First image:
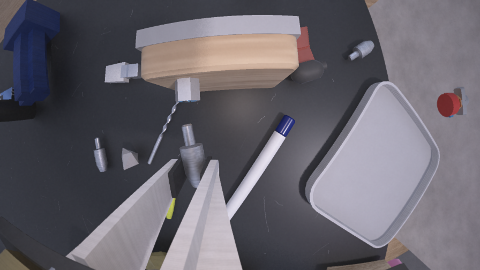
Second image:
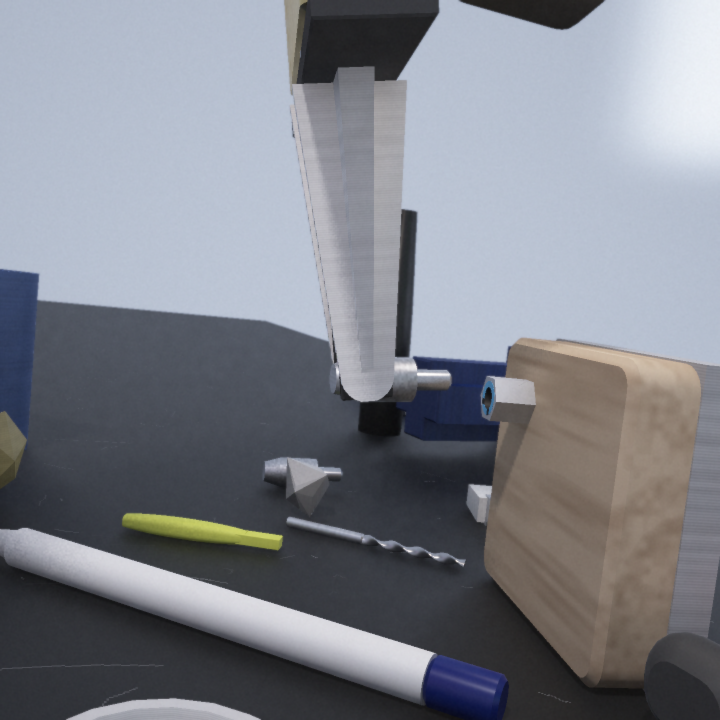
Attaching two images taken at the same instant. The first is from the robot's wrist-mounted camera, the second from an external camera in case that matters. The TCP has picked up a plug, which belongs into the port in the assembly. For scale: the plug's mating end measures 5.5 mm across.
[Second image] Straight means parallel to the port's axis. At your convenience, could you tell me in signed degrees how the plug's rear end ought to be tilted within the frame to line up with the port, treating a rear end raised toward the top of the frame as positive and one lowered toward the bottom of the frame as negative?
+4°

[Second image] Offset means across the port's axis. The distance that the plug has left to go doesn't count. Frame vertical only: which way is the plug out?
Toward the top

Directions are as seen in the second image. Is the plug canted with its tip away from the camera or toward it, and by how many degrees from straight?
Tip away from the camera, 6°

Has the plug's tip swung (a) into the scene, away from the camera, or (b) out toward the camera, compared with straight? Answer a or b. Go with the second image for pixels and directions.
a
